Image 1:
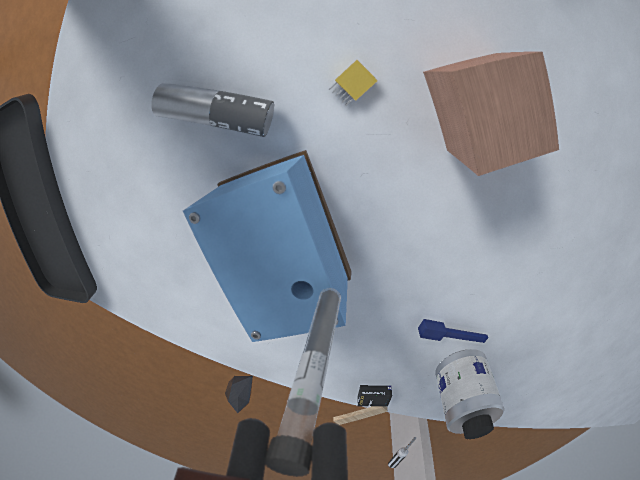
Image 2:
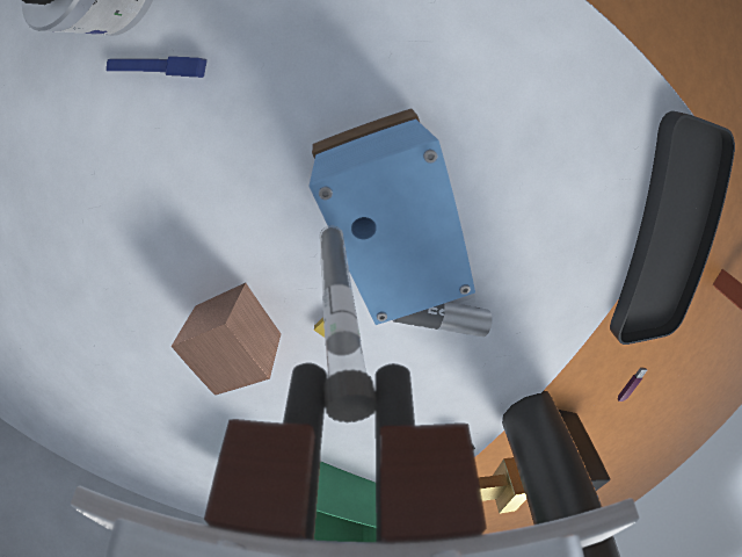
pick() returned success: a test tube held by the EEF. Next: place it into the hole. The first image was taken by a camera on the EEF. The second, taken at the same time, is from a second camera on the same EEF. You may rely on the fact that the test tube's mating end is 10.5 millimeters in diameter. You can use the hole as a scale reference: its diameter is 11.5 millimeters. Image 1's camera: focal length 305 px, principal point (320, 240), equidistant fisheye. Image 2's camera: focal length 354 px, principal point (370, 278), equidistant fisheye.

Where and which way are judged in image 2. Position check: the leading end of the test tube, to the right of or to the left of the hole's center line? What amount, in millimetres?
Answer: left, 14.7 mm
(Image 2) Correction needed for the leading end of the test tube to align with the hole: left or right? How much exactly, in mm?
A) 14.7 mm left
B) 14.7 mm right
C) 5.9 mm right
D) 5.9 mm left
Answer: B
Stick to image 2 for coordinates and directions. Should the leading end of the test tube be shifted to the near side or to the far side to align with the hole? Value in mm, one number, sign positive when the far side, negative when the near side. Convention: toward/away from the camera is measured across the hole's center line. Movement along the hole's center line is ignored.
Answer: -0.3
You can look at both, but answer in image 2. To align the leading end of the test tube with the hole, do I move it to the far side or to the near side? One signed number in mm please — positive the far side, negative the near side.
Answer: -0.3
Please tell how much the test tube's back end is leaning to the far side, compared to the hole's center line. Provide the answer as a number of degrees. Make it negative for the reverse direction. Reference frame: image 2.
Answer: 0
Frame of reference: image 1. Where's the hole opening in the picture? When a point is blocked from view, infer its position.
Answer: (302, 290)
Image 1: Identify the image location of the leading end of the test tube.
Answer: (330, 295)
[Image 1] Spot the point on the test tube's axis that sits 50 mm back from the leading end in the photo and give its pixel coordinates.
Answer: (311, 372)
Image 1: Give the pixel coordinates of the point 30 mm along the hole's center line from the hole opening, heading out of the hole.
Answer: (291, 328)
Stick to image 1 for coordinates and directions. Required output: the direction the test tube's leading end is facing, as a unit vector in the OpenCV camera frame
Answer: [0.16, -0.41, 0.90]
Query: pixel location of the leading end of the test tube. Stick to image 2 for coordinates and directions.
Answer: (331, 234)
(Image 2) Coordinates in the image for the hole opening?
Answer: (363, 228)
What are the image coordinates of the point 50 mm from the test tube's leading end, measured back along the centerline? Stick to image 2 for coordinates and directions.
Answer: (339, 308)
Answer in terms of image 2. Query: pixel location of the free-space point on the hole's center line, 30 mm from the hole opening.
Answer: (368, 265)
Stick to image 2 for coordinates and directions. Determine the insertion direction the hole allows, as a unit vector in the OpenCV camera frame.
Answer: [-0.08, -0.58, 0.81]
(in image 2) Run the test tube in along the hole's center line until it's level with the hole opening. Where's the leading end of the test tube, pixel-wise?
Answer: (331, 230)
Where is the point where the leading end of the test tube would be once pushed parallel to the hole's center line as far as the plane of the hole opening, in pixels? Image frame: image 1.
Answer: (331, 291)
